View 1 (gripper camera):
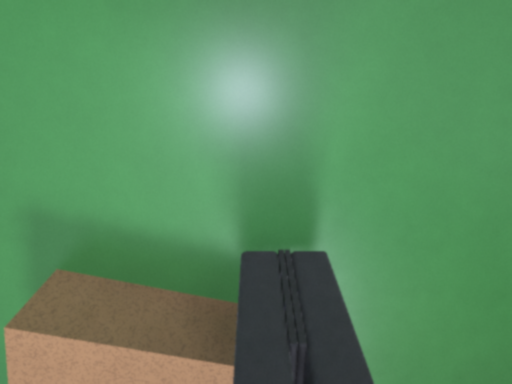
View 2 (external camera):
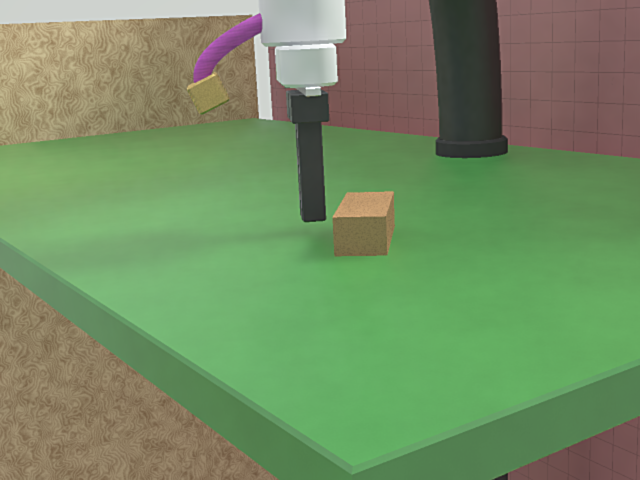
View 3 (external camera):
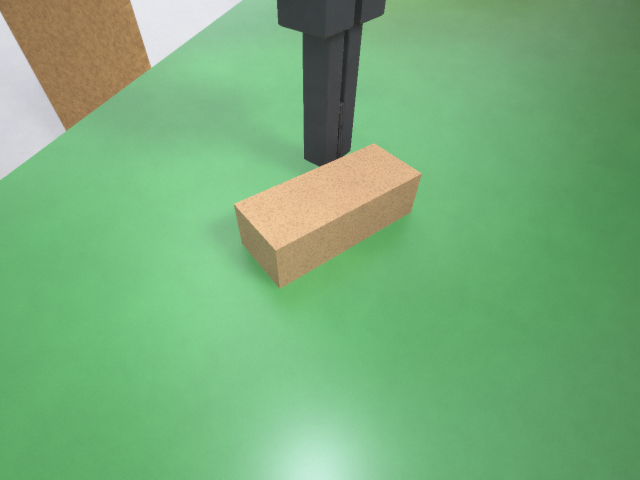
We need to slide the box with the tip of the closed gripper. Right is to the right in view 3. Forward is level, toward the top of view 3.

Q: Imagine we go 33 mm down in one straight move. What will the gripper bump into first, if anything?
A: The table
